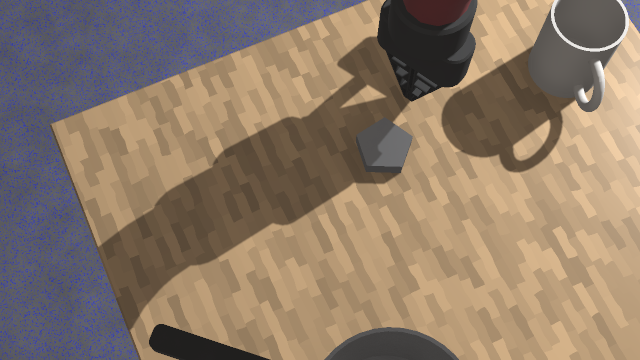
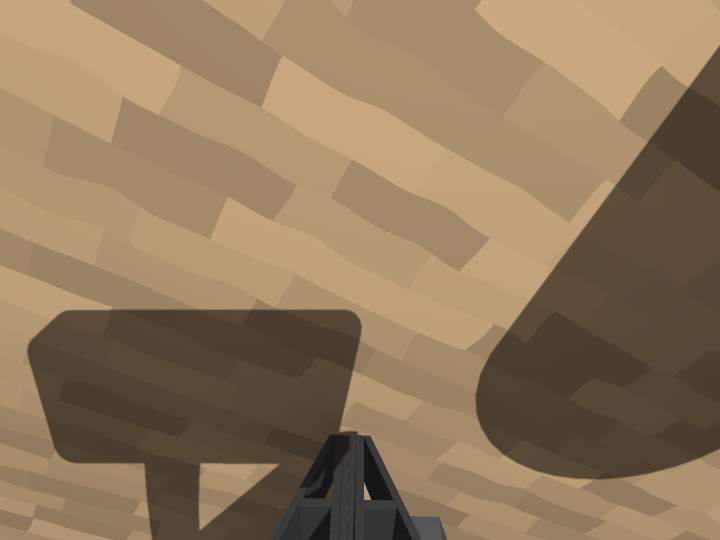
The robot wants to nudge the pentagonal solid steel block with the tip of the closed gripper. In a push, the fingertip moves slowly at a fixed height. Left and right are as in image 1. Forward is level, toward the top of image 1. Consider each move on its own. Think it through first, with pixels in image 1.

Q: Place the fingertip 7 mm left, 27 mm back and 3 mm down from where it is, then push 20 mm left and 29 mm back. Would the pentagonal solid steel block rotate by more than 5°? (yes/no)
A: Center of mass: [384, 147]
Path: [406, 118] to [387, 145]
The line of the push goes through the center of mass.
That leaves almost no lever to turn it.
Answer: no

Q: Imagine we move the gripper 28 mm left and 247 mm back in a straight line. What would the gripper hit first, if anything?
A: Path of the gripper's tip: [412, 93] to [391, 338]
Height above the table: 7 mm to 7 mm
After 40 mm, a finger hits the pentagonal solid steel block at [408, 133].
Answer: The pentagonal solid steel block

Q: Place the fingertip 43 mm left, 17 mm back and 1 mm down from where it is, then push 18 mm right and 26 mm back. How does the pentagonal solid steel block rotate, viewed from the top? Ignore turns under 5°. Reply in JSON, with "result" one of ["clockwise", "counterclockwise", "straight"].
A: Center of mass: [384, 147]
Path: [369, 109] to [388, 133]
Looking along the push, its line passes 13 mm left of the center of mass.
Pushing on the left turns it clockwise.
Answer: {"result": "clockwise"}
